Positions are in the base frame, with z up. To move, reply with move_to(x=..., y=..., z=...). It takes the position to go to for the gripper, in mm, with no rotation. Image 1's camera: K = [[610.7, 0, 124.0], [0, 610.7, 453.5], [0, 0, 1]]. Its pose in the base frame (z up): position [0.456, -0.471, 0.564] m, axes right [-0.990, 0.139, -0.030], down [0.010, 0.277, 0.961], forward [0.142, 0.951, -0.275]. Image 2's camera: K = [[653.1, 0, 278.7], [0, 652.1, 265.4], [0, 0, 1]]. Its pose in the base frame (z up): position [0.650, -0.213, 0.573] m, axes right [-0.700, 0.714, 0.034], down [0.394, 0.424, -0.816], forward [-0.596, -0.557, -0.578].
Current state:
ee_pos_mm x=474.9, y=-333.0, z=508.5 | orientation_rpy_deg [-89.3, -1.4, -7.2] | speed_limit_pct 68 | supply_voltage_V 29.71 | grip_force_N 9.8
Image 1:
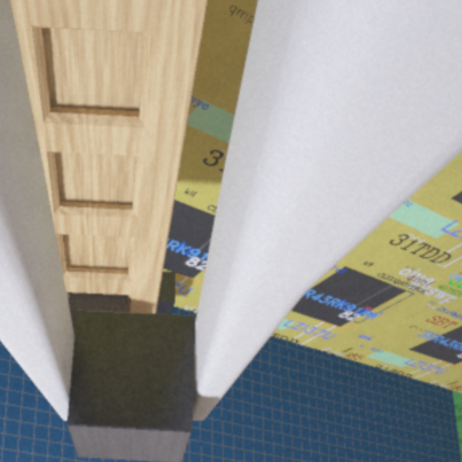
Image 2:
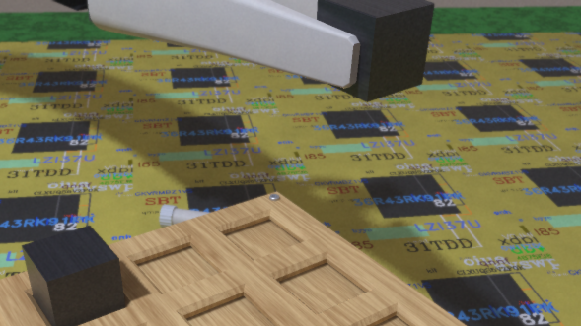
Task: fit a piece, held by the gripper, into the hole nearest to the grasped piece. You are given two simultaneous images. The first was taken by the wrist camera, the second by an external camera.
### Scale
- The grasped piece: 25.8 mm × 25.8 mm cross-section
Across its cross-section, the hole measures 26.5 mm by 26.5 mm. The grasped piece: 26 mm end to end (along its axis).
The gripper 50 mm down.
move_to(x=474.9, y=-333.0, z=458.5)
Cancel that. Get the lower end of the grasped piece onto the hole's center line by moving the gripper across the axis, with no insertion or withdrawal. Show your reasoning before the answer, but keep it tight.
Now at x=474.9, y=-333.0, z=508.5
Move by x=13.5, y=-0.8, z=0.0
x: 474.9 + 13.5 = 488.4
y: -333.0 - 0.8 = -333.8
z: 508.5 + 0.0 = 508.5
Final answer: move_to(x=488.4, y=-333.8, z=508.5)
